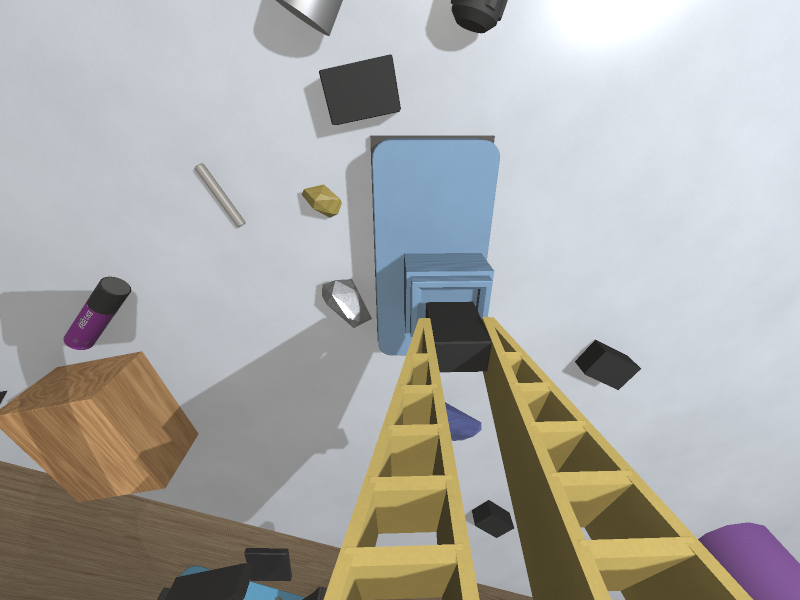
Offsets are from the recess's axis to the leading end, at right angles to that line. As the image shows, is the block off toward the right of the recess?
No

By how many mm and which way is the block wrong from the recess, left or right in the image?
1.4 mm left

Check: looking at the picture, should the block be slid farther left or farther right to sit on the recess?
Farther right
